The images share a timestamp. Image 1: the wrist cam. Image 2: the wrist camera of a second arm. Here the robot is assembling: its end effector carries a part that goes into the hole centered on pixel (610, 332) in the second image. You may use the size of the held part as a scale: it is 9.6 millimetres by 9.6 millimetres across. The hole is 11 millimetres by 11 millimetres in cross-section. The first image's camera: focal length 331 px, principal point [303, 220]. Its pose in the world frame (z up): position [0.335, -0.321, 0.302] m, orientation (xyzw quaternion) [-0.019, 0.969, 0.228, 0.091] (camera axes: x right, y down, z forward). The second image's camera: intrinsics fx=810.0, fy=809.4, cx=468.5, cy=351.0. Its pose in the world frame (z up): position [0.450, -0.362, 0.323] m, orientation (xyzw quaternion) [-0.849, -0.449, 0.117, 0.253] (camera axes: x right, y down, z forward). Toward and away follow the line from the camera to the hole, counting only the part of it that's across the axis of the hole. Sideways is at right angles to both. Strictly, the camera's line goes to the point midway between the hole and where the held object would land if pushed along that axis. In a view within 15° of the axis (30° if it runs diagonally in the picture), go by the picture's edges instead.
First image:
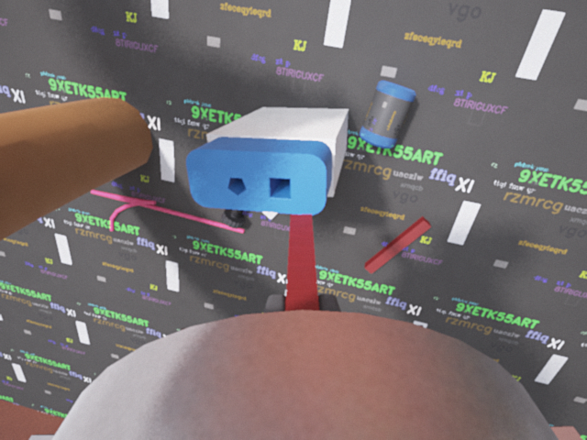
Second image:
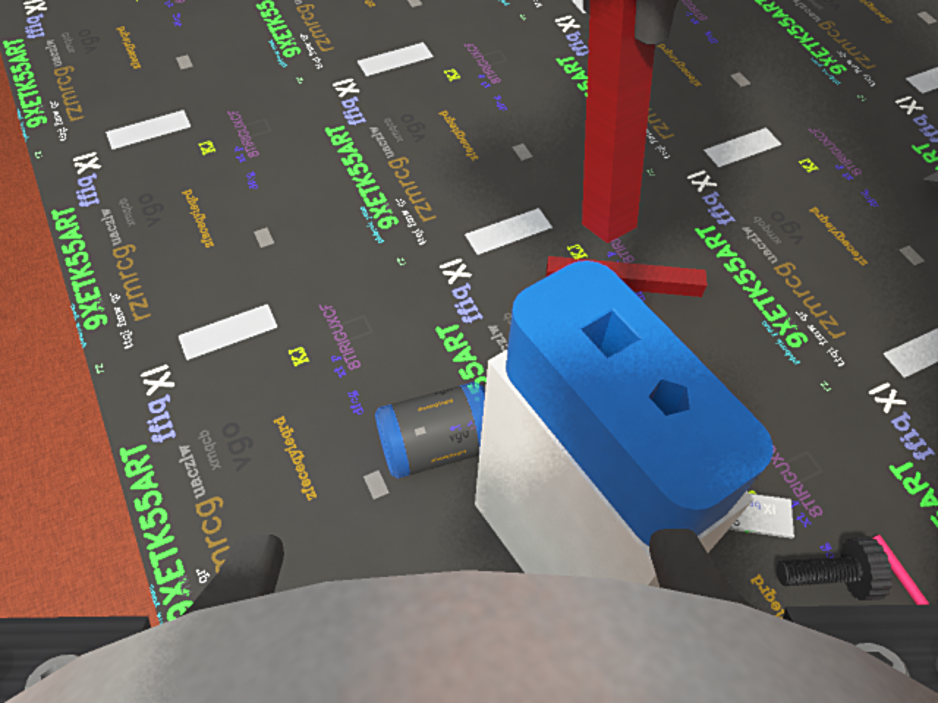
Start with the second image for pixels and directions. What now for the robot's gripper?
Tilt the part's tail end 9° right and 7° toward the camera, pivoting on its tip. Shift the part 7.9 mm right and 15.4 mm toward the camera. Then push it straight in.

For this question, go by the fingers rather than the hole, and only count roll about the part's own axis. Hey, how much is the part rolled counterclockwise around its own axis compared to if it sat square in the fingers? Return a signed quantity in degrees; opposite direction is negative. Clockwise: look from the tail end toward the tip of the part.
0
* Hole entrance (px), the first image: [279, 188]
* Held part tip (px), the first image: [301, 223]
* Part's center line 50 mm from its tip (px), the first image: [302, 294]
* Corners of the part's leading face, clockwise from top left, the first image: [290, 214], [311, 214], [311, 232], [290, 232]
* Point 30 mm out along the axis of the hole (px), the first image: [263, 212]
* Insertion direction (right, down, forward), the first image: [0.18, -0.44, 0.88]
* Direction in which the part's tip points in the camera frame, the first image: [-0.01, -0.45, 0.89]
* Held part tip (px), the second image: [609, 225]
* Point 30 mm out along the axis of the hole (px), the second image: [633, 261]
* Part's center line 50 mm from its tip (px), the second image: [622, 36]
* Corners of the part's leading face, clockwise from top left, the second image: [582, 224], [611, 208], [636, 227], [607, 243]
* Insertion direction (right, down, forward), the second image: [-0.03, 0.53, 0.85]
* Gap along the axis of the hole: 22.9 mm
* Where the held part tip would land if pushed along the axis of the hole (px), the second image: [594, 280]
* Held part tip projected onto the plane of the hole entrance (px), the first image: [309, 204]
